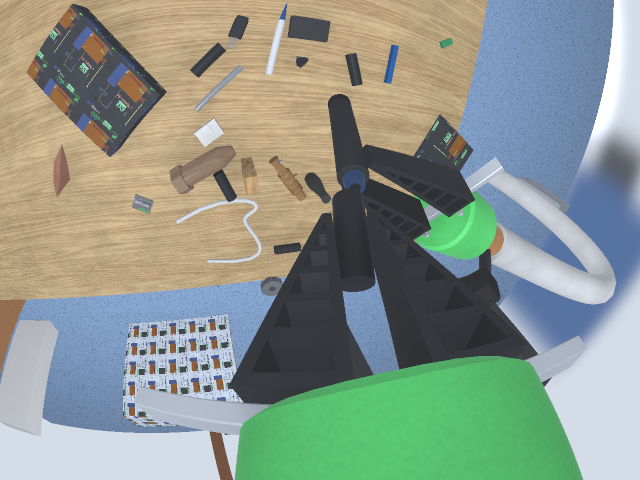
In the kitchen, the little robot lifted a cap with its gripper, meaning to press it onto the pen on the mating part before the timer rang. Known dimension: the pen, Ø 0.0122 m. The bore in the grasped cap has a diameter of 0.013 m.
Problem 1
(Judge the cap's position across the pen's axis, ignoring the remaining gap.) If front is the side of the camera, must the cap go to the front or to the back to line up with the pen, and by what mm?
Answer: To the front, 2.5 mm.

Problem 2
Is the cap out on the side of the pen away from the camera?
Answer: Yes

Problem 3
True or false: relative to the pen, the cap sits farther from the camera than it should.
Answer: True

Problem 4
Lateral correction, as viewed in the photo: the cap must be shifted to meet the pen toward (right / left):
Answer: Right

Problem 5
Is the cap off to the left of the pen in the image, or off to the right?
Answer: It's off to the left.

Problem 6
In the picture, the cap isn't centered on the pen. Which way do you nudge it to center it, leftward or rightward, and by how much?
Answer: Rightward, 4.9 mm
